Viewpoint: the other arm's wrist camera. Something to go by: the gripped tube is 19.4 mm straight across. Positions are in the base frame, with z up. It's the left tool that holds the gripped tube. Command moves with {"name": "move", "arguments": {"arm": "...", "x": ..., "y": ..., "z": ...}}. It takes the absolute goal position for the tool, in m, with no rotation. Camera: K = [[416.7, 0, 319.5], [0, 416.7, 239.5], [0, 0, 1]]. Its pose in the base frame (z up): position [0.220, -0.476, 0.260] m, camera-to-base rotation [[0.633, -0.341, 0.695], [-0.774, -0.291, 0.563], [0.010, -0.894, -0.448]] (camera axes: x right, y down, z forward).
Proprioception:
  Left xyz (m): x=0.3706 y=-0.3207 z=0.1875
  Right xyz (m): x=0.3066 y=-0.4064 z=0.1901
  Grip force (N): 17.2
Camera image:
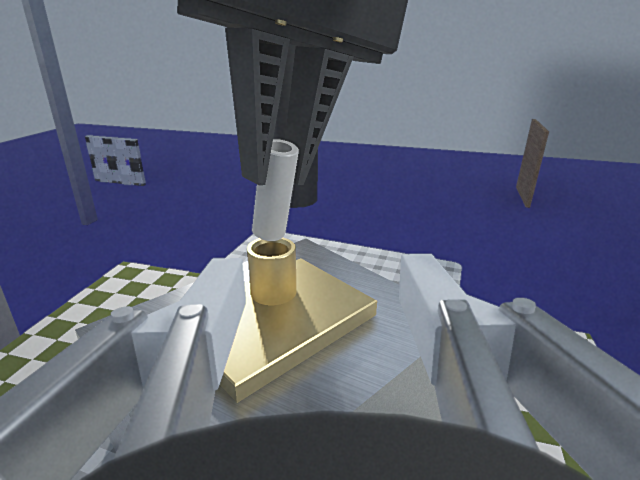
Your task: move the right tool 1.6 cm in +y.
{"name": "move", "arguments": {"arm": "right", "x": 0.3066, "y": -0.3904, "z": 0.1901}}
